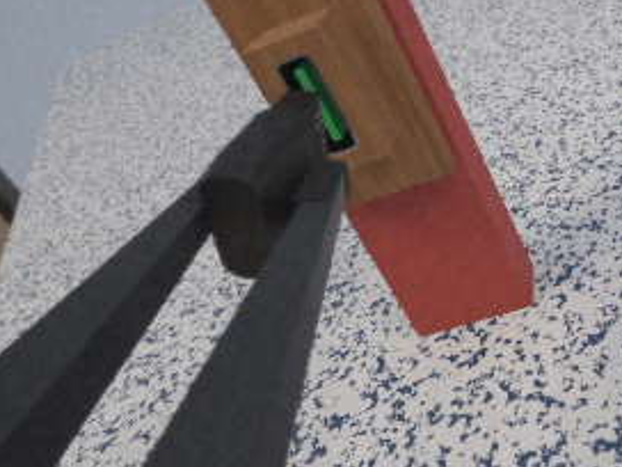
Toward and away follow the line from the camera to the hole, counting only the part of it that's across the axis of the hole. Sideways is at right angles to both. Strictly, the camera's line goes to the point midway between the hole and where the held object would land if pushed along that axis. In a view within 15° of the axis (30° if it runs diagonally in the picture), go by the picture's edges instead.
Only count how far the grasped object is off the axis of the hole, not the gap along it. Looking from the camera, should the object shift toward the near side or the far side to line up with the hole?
Near side
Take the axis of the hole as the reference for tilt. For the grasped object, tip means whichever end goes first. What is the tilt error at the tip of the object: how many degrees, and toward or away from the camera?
5° toward the camera
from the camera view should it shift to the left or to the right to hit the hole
to the left
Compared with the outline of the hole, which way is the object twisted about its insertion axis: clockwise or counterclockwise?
It's twisted clockwise.
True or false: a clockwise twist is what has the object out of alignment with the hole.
True
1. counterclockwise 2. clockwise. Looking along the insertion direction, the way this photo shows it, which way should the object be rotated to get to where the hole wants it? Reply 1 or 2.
1
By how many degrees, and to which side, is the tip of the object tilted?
3° to the right
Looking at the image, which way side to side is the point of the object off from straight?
Right
